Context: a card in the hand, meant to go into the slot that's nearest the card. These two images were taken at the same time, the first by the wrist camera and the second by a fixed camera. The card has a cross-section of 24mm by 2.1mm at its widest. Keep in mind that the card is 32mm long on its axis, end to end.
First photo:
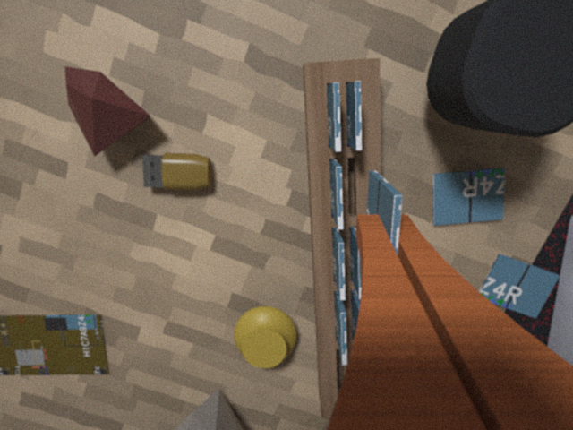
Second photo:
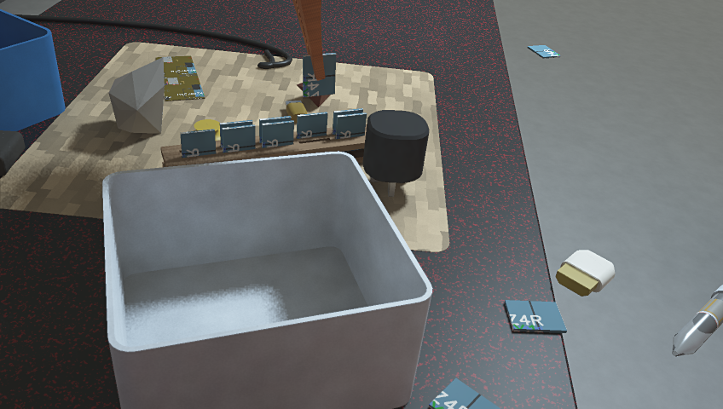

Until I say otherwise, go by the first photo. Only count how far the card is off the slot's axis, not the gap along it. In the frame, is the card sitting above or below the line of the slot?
Above
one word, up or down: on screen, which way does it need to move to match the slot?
down
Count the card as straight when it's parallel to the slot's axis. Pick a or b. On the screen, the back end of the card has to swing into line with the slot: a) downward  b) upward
b
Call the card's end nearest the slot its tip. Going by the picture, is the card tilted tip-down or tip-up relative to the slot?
tip-up
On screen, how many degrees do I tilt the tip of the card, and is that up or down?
2°, down
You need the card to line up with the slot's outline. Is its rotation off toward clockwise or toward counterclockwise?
It's off toward clockwise.
